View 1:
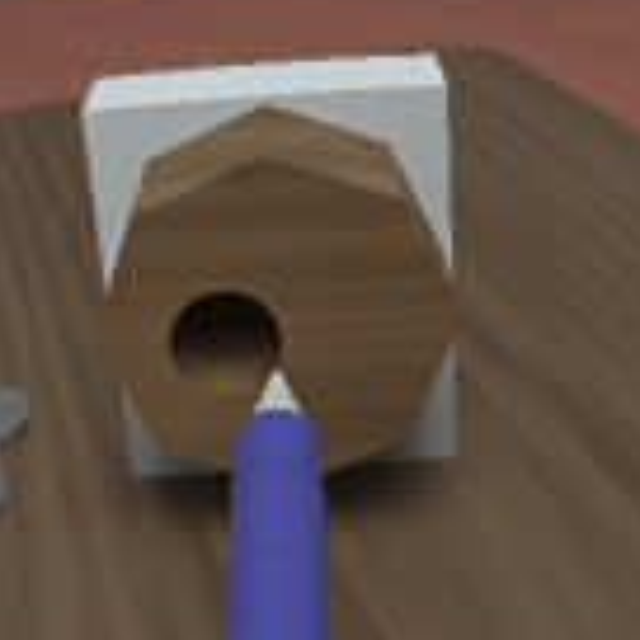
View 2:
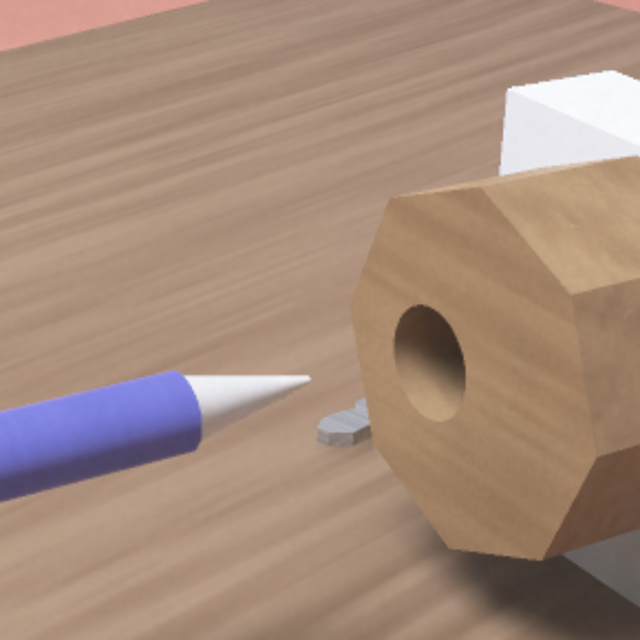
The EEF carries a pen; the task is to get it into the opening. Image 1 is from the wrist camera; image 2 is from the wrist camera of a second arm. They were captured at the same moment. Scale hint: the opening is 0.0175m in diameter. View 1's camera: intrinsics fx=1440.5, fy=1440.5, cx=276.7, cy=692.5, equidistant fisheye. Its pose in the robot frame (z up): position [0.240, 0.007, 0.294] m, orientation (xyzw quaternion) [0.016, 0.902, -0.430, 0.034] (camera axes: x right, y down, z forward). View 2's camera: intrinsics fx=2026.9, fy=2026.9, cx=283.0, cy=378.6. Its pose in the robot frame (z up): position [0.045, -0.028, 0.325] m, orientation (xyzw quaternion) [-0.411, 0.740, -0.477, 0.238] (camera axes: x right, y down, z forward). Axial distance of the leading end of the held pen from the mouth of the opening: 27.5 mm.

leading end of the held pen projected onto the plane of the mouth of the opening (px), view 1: x=277, y=296
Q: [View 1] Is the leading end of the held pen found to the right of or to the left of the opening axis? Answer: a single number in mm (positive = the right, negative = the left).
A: 7.7
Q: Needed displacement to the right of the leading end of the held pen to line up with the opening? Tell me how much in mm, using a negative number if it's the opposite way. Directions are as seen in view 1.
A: -7.7
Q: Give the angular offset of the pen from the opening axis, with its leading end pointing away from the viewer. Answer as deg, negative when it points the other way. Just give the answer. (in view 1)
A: 0
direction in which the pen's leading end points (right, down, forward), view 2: [0.83, -0.21, 0.51]
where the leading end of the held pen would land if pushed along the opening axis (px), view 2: x=469, y=339
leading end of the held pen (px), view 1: x=277, y=375
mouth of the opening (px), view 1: x=225, y=342
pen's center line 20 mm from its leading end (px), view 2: x=180, y=412
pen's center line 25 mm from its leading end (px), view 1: x=277, y=466
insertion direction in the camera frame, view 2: [0.83, -0.21, 0.51]
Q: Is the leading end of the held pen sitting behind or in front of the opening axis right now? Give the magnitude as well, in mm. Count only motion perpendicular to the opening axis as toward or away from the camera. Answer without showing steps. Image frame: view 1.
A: 8.2 mm in front
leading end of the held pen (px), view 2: x=308, y=380
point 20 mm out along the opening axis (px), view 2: x=316, y=392
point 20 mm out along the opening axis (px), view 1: x=221, y=401
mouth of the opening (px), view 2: x=429, y=363
